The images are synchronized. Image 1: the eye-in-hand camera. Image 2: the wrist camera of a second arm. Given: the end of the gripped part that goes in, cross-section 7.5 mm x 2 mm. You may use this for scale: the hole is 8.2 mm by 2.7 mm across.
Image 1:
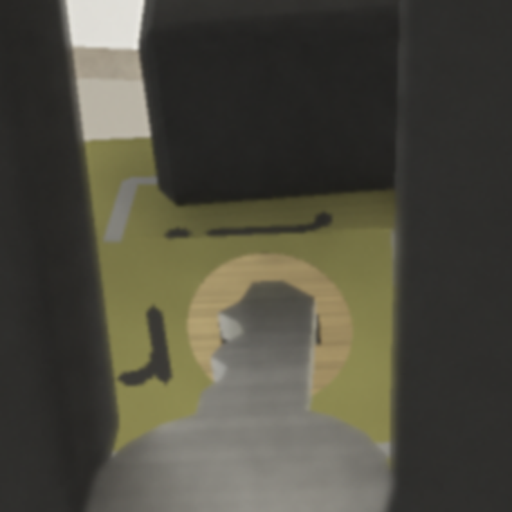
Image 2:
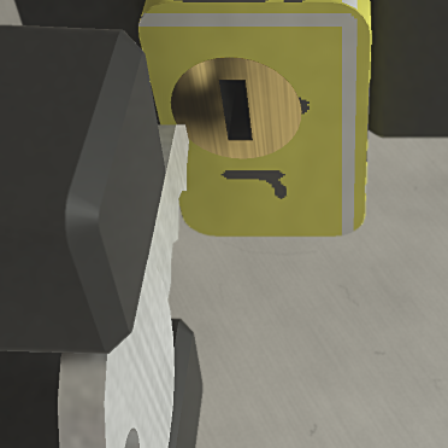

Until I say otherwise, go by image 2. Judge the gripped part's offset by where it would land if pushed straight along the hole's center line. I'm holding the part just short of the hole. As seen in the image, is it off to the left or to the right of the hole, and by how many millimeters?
To the left, 5.5 mm
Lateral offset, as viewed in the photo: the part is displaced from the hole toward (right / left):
Left
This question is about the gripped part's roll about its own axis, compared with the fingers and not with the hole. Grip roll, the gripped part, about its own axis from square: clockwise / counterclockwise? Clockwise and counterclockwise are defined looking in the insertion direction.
counterclockwise
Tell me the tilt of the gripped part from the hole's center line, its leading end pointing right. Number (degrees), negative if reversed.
0.0
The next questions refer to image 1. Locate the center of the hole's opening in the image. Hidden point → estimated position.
(270, 331)
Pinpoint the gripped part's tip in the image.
(268, 292)
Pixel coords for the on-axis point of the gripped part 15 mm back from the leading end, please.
(255, 396)
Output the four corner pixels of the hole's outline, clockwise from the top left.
(218, 318), (318, 314), (321, 344), (222, 348)
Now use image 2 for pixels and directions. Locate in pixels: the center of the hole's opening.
(236, 111)
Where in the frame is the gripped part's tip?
(177, 133)
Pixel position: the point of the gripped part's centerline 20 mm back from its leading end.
(143, 296)
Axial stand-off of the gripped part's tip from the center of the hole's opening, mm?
4.2 mm
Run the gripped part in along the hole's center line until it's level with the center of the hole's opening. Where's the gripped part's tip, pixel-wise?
(182, 106)
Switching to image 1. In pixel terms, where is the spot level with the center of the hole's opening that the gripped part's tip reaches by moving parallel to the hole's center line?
(271, 267)
